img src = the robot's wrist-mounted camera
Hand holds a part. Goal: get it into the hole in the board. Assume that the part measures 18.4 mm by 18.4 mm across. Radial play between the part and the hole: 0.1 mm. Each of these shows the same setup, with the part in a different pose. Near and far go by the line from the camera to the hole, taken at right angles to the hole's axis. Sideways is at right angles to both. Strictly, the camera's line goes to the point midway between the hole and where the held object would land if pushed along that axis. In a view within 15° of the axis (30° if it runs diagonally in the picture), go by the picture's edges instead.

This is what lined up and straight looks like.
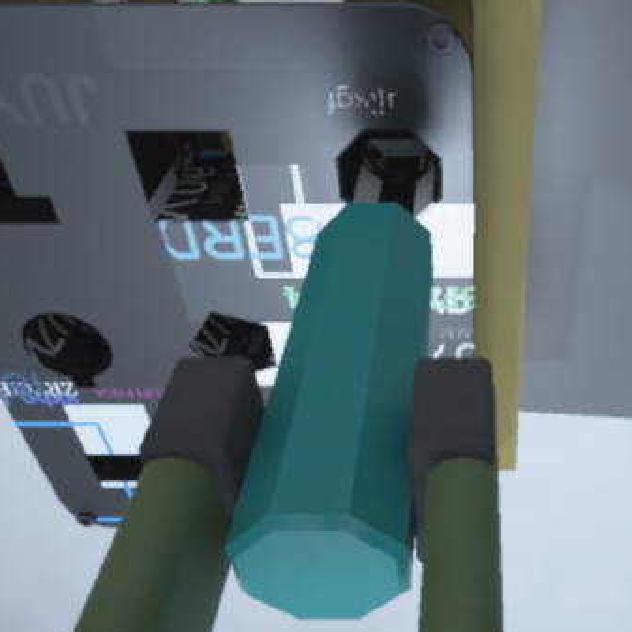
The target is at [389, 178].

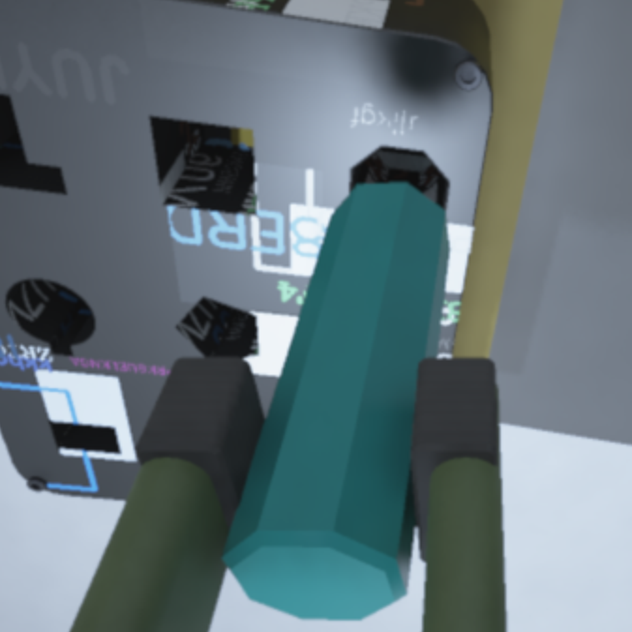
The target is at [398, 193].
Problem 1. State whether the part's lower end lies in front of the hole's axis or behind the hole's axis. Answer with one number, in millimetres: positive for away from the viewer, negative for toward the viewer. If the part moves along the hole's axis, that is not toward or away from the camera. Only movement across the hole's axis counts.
-10
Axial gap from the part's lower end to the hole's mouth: 30 mm

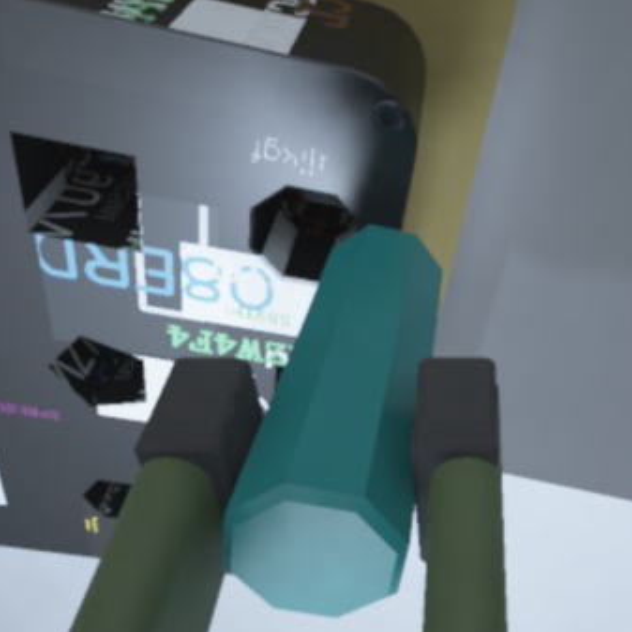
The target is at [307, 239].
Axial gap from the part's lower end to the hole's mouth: 8 mm

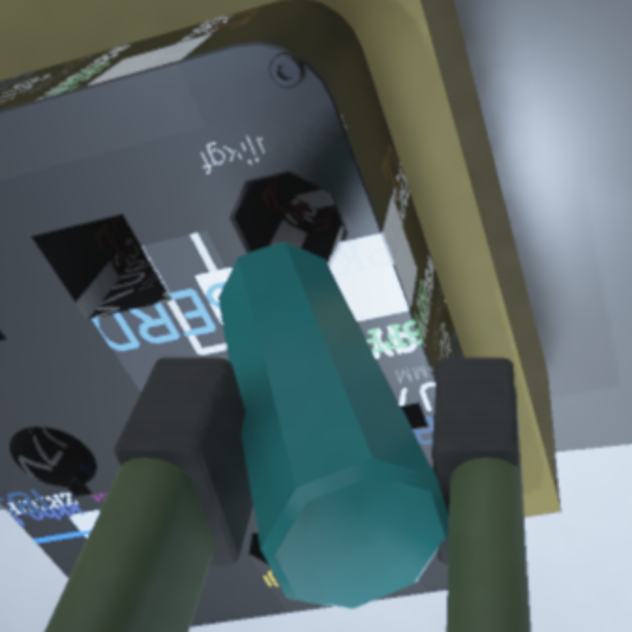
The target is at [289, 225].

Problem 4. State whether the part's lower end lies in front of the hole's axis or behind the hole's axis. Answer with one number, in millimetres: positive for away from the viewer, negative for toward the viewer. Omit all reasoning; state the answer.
4
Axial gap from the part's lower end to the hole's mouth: 16 mm

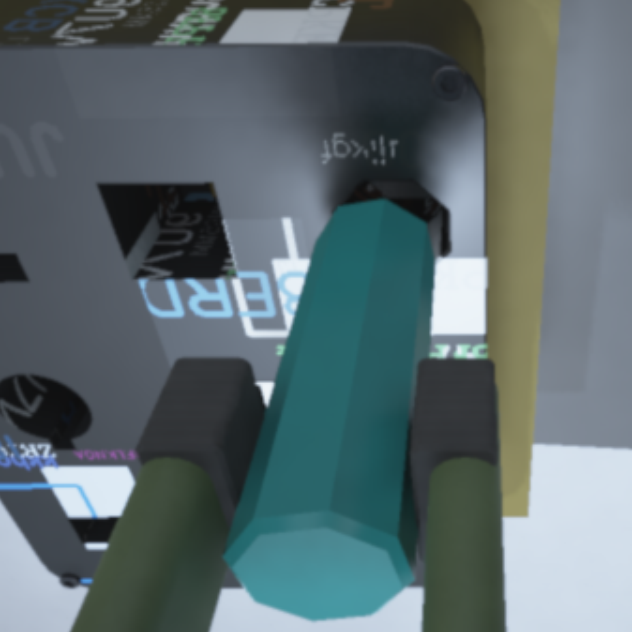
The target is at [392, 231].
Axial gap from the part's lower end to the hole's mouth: 5 mm

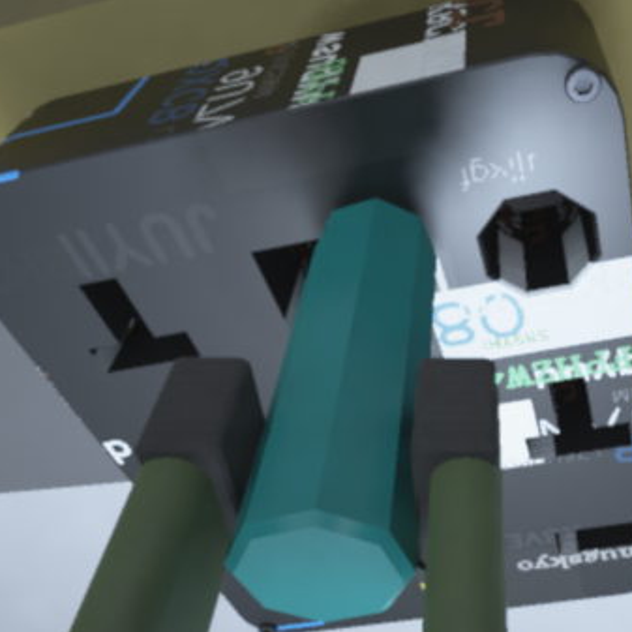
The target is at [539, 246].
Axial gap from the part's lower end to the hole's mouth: 1 mm

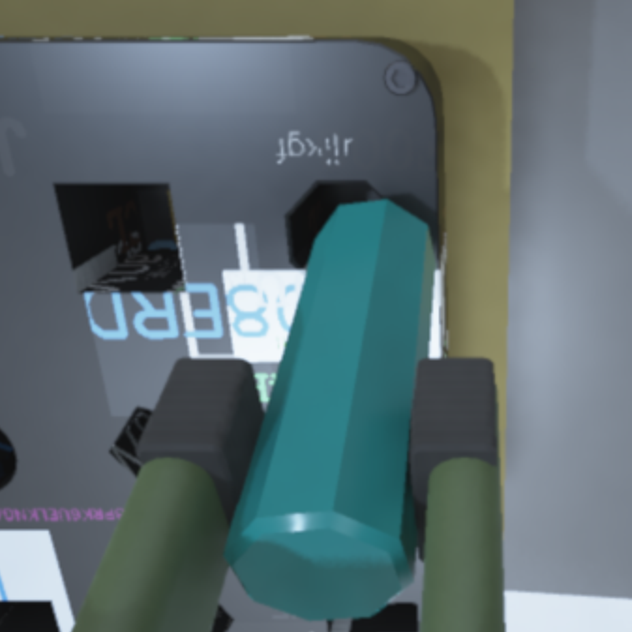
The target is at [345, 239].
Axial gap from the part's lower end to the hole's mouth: 4 mm

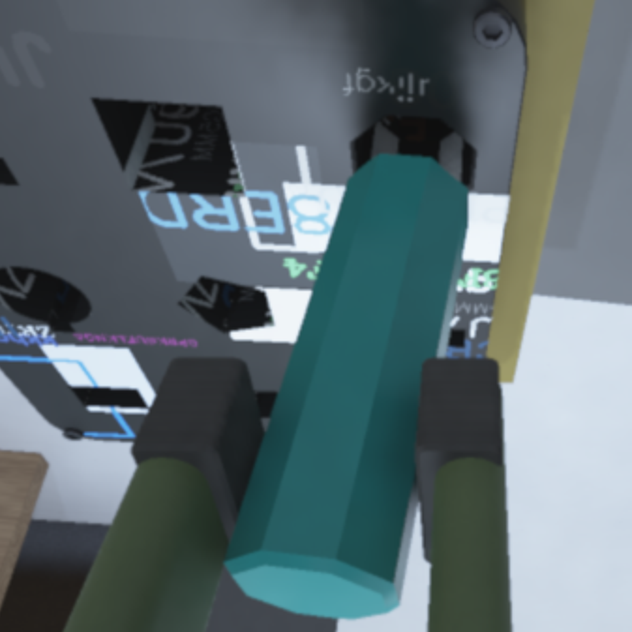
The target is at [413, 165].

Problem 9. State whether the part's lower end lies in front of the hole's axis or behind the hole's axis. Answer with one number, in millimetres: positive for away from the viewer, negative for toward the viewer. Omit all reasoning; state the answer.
0
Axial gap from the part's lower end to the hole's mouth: 7 mm
